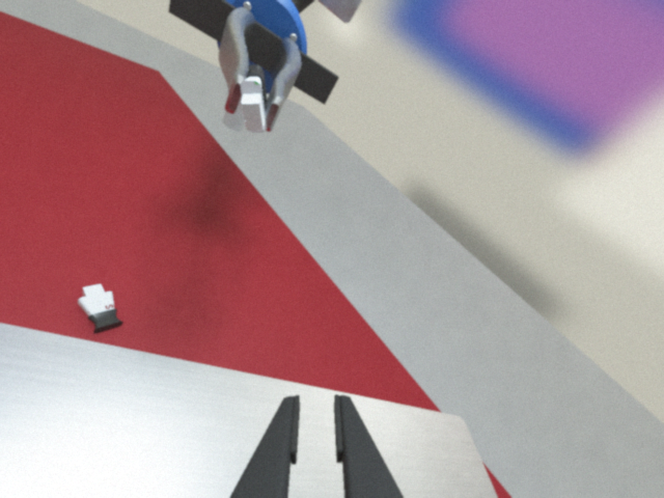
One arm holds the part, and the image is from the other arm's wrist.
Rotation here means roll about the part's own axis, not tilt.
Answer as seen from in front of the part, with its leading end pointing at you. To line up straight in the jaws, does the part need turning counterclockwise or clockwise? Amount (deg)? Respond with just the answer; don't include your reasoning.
29° clockwise
